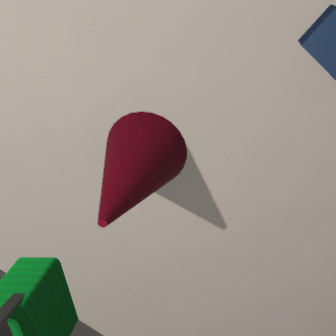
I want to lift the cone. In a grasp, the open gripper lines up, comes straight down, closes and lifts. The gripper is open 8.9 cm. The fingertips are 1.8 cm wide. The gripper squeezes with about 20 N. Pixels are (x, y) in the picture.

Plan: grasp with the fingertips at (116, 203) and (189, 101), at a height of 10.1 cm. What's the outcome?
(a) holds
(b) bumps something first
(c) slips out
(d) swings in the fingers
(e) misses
b
